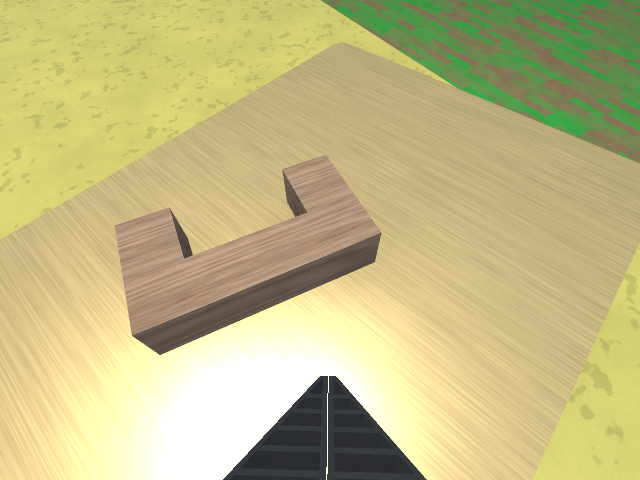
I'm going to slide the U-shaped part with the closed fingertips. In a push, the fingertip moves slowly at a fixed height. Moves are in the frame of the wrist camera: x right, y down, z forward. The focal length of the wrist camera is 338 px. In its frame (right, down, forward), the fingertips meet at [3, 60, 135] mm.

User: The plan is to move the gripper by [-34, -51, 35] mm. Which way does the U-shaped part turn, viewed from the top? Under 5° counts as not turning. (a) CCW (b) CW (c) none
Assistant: c

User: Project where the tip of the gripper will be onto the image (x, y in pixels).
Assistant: [259, 258]
